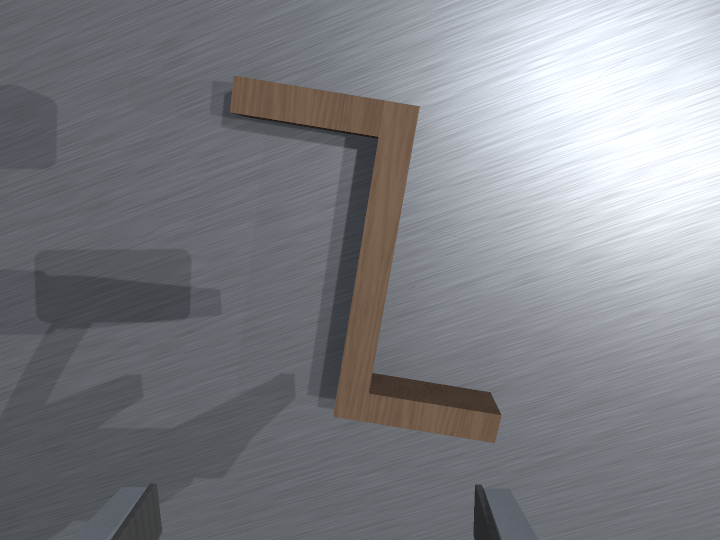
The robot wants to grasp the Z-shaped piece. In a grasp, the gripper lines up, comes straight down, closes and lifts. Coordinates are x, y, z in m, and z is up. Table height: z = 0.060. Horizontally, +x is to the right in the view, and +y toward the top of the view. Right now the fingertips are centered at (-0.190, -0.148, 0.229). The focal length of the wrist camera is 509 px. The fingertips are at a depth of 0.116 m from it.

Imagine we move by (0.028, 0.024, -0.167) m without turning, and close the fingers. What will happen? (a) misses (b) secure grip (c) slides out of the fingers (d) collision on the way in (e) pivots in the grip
b

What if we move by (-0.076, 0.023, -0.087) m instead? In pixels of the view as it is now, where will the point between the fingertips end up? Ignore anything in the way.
(146, 302)

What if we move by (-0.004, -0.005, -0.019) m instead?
(308, 476)

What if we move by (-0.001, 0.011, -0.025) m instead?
(322, 411)

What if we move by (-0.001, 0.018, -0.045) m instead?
(327, 357)
